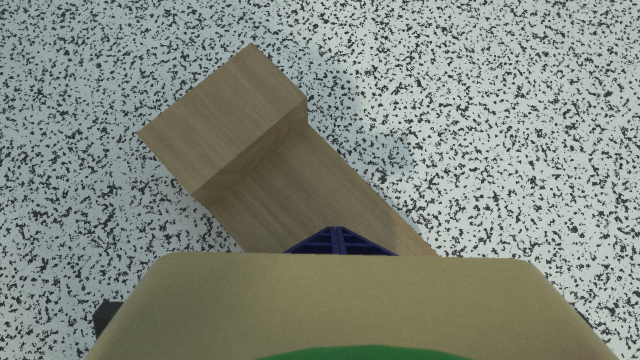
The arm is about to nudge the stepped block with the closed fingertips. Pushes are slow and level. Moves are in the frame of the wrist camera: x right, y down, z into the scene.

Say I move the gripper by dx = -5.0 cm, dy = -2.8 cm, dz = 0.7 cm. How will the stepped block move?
It slides, and turns clockwise by about 10° (seen from above).
